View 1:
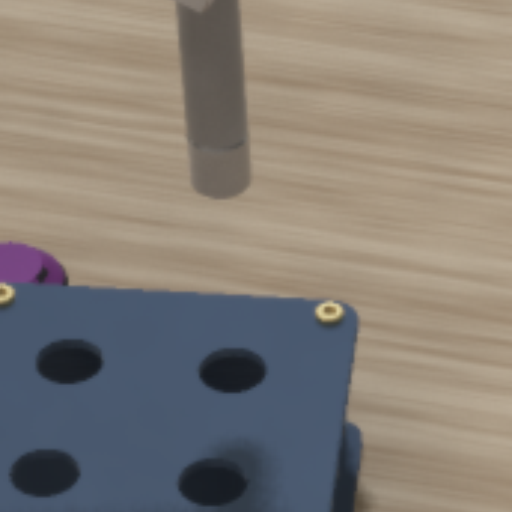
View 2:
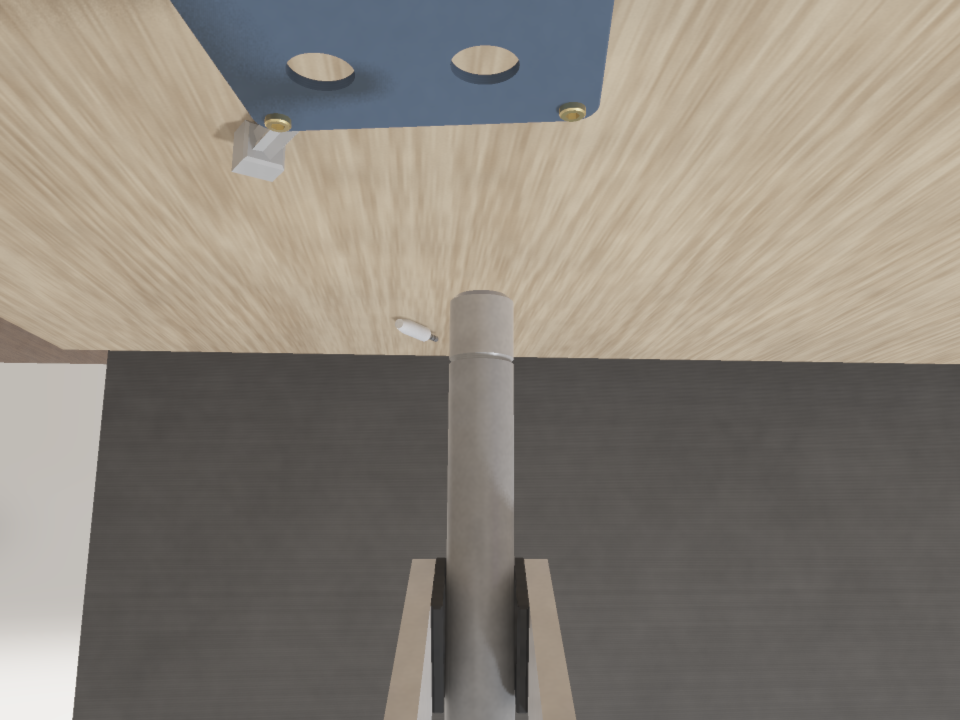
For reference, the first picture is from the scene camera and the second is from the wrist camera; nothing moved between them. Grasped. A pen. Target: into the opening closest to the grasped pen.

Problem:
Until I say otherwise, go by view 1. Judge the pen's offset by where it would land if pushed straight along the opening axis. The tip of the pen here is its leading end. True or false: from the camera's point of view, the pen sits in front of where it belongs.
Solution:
True
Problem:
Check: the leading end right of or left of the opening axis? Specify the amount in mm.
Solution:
right, 0.3 mm
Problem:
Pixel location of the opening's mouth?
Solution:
(232, 370)
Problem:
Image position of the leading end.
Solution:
(221, 183)
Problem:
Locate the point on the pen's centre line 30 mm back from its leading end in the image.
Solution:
(210, 42)
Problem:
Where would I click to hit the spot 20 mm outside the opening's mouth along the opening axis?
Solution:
(226, 286)
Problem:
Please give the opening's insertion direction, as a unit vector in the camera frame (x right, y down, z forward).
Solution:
[-0.03, 0.63, 0.78]
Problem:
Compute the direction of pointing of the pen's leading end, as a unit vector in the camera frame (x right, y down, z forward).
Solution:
[-0.02, 0.63, 0.78]
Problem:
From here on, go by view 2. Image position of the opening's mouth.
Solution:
(485, 65)
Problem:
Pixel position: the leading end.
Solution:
(481, 297)
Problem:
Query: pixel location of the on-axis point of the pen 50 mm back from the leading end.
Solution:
(480, 597)
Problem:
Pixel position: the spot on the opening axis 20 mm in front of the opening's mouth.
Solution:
(485, 166)
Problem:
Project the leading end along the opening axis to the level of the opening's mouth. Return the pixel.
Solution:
(481, 67)
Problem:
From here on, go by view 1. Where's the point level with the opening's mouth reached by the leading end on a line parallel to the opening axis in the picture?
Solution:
(234, 372)
